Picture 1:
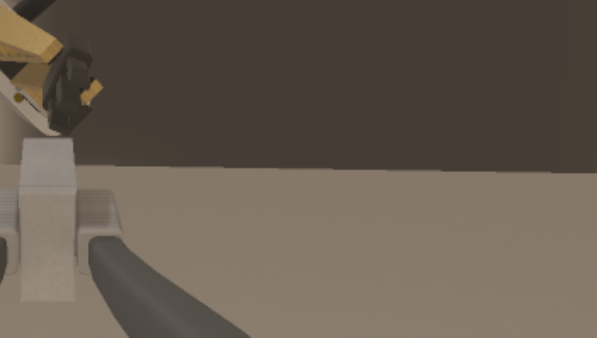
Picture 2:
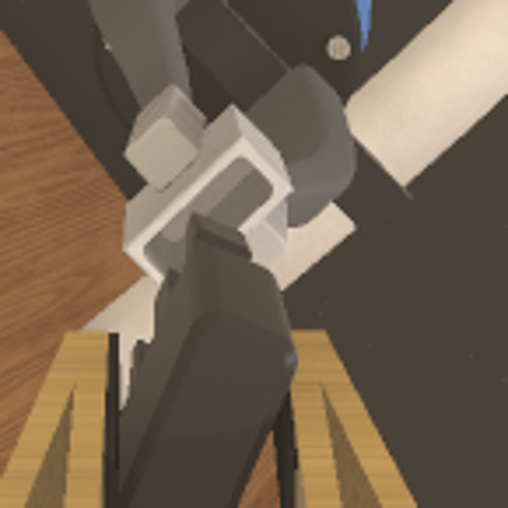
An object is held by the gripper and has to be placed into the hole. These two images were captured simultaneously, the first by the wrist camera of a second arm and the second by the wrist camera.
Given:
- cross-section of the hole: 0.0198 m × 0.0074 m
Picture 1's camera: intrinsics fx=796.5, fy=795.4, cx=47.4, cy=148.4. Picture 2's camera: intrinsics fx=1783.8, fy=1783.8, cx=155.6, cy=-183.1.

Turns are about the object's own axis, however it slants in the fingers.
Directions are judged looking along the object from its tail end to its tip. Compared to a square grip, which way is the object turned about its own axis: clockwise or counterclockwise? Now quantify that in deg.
clockwise, 23.2 degrees
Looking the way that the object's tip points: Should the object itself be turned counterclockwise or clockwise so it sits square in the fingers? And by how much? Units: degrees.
counterclockwise, 23.2 degrees
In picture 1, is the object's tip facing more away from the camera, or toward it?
toward
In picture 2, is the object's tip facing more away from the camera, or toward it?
away
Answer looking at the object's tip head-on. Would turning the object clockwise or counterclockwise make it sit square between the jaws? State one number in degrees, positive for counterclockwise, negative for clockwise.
-23.2
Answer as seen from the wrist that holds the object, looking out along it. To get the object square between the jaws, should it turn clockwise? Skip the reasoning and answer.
no
